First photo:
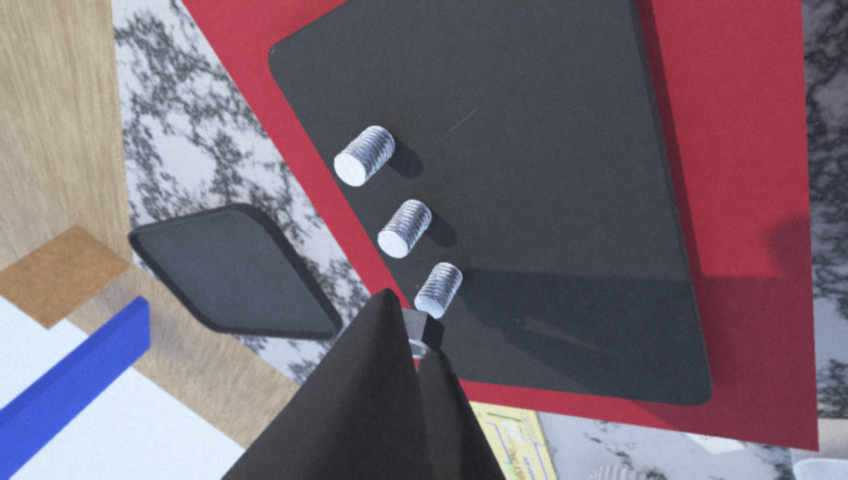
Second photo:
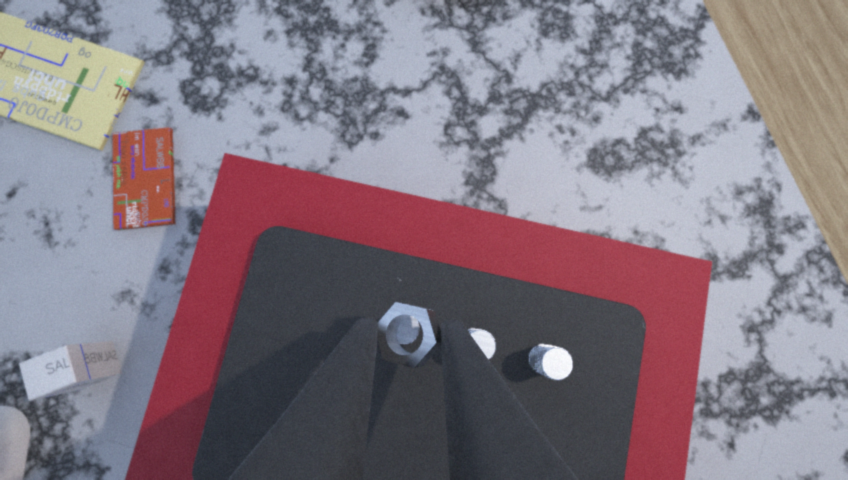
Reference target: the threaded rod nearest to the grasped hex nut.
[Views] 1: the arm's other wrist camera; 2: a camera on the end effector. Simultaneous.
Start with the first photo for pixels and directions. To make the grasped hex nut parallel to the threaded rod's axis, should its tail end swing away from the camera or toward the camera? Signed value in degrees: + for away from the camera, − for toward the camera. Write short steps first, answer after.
If it were straight, the grasped hex nut would be seen about 57° from end-on
It's seen about 70° from end-on
Its tail end leans 70 - 57 = 13° away from the camera, so its leading end points toward the camera
So: -13

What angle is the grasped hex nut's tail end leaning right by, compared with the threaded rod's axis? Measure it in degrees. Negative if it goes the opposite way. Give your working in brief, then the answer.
Leading end at (413, 319)
10 mm back along its center line: (405, 352)
If it were straight, that would be at (397, 346)
The difference has a component of 10.0 px right
At about 3.67 px/mm, that's 10.0 / 3.67 = 2.7 mm
Its tail end leans asin(2.7 / 10) = 16° that way, so its leading end points left
So: 16

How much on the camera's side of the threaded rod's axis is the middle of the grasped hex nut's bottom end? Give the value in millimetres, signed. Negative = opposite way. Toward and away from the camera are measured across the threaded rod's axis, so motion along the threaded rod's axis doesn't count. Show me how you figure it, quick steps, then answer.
Leading end at (413, 319), threaded rod at (428, 307)
Gap along the axis ≈ 8.3 mm
Pushed straight on, it lands at (425, 299)
Its miss has a component of 5.7 px toward the camera
Scale that way ≈ 1.95 px/mm
Offset = 5.7 / 1.95 = 2.9 mm
So: 2.9
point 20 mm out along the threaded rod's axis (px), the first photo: (398, 359)
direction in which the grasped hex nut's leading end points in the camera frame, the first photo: [0.23, -0.84, 0.49]
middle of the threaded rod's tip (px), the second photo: (403, 328)
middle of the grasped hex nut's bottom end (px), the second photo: (414, 334)
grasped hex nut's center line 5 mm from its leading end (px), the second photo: (408, 334)
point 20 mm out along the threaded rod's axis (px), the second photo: (402, 330)
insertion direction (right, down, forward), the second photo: [-0.01, 0.15, 0.99]
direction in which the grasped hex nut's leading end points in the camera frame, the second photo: [0.33, 0.18, 0.93]
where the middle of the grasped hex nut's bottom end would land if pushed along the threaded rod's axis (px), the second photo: (414, 333)
